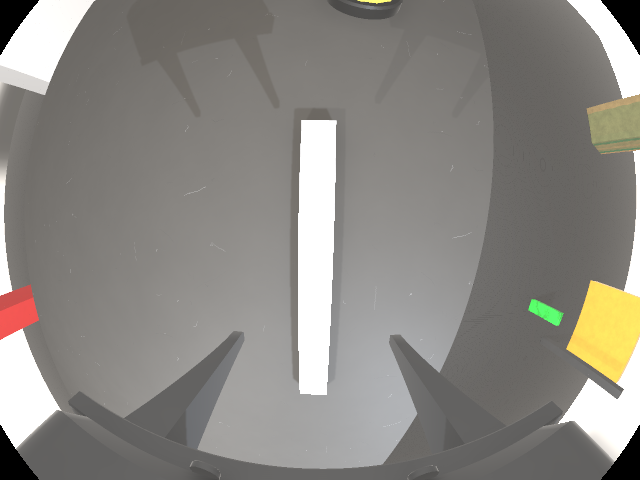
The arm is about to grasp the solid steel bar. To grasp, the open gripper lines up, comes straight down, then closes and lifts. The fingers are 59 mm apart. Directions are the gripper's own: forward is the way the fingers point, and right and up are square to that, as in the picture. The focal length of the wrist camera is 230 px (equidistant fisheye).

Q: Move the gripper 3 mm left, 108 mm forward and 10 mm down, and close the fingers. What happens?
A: It's held firmly, and lifts cleanly.

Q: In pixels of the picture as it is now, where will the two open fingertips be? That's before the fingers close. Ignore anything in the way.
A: (279, 279) and (348, 281)

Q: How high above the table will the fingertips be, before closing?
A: 9 mm

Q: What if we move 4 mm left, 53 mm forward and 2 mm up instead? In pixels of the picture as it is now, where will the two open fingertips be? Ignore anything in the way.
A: (264, 288) and (360, 291)

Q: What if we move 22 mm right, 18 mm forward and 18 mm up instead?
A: (300, 282) and (426, 281)

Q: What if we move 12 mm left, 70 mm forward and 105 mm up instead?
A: (259, 128) and (347, 128)

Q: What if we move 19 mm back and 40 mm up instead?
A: (214, 244) and (423, 248)

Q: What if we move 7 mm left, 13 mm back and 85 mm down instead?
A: (249, 461) and (353, 466)

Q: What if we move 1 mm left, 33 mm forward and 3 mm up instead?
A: (259, 299) and (371, 302)

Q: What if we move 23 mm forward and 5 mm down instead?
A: (258, 320) and (376, 323)

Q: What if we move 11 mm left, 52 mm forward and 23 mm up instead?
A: (250, 254) and (350, 257)
